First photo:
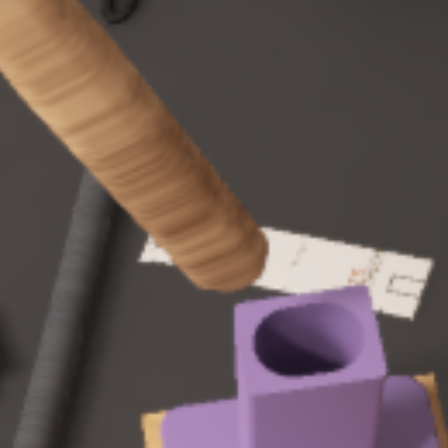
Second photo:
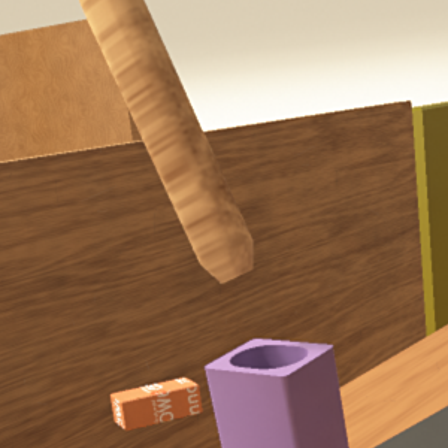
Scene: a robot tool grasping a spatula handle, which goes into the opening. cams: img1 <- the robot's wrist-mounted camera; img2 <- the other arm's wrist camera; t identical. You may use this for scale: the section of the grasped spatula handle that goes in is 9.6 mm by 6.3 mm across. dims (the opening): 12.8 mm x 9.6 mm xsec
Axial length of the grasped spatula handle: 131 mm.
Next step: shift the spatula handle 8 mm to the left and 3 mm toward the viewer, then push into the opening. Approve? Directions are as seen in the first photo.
No. That move goes the wrong way. Tilt the spatula handle's back end 19 degrees to the right and 3 degrees away from the viewer, pivoting on its leading end. Twist it 4 degrees clockwise, as seen from its back end. Shift the spatula handle 8 mm to the right and 3 mm toward the viewer. Then push it straight in.
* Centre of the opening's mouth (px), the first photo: (308, 339)
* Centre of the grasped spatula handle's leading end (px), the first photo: (240, 273)
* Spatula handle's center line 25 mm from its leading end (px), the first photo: (152, 169)
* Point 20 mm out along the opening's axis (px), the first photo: (312, 254)
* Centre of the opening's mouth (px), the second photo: (268, 356)
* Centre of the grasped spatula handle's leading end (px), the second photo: (237, 276)
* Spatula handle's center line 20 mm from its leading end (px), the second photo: (181, 154)
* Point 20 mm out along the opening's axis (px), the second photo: (244, 226)
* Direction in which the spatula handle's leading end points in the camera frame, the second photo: [0.41, 0.90, 0.14]
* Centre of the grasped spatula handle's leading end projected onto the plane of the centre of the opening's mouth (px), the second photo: (250, 343)
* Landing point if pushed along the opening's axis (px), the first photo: (242, 318)
